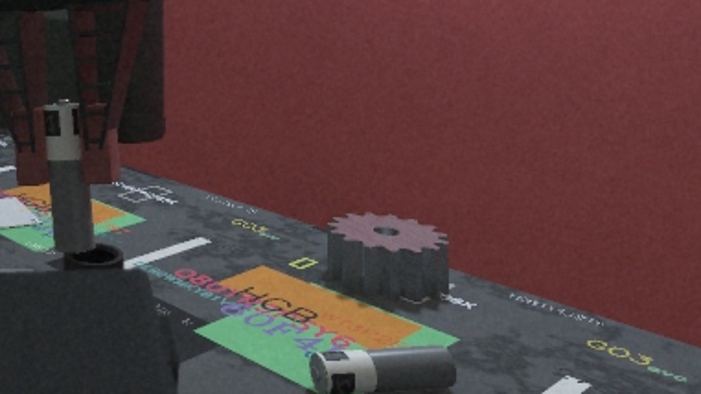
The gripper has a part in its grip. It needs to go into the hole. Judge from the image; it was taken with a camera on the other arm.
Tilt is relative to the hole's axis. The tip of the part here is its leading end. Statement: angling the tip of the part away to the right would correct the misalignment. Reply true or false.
false
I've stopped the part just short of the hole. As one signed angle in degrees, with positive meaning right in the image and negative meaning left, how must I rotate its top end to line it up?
4.4°
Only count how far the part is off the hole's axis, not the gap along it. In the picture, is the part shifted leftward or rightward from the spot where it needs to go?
It's shifted leftward.
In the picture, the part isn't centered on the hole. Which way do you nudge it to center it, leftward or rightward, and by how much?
Rightward, 6.4 mm
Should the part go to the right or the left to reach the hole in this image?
The right
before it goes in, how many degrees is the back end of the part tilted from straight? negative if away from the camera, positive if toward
-9.5°
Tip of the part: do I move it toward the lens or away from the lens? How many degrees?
Away from the lens, 9.5°
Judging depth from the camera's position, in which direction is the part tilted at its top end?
Away from the camera's position
